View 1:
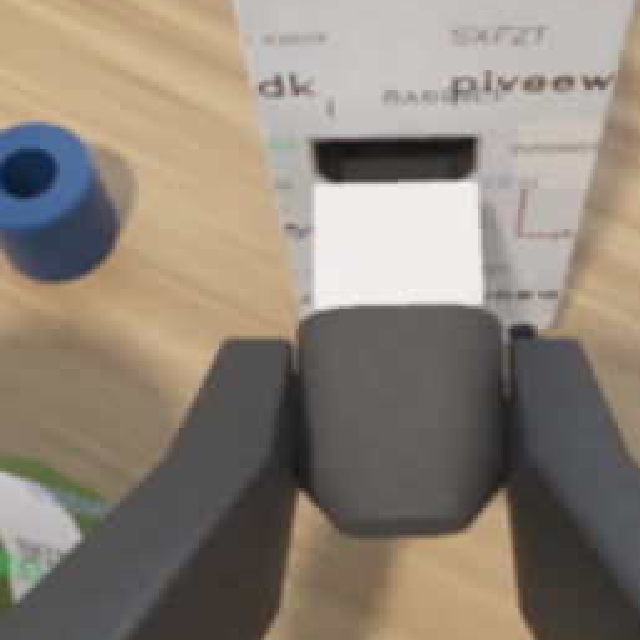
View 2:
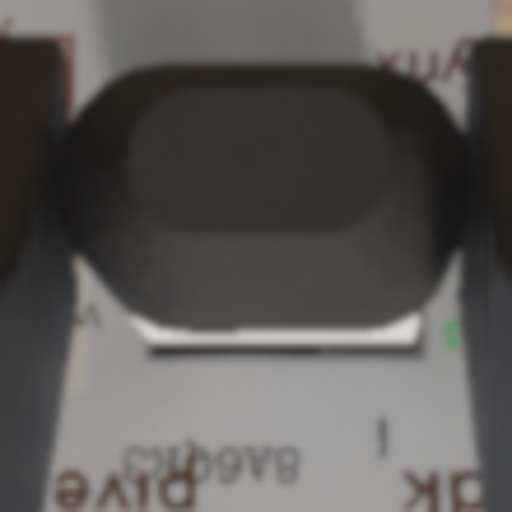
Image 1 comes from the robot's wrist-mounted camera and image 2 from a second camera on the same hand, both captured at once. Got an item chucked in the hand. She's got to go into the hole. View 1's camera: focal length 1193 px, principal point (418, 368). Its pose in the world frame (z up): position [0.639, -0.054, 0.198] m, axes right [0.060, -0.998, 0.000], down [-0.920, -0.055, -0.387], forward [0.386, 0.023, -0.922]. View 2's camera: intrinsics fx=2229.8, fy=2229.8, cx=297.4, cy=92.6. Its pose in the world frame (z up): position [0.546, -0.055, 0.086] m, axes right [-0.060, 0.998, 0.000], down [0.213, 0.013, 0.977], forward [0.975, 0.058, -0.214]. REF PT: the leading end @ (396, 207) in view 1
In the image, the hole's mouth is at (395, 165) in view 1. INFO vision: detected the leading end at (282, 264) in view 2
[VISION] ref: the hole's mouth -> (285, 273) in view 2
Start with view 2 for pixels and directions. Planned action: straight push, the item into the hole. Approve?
Yes. It's lined up and straight, so guide it straight in.

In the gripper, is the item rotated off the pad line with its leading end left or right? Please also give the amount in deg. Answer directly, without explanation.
Right, 1°
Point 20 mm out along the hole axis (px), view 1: (397, 300)
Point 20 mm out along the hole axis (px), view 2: (278, 235)
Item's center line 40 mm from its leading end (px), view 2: (261, 171)
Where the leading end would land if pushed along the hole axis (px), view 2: (284, 275)
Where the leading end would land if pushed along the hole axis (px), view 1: (396, 164)
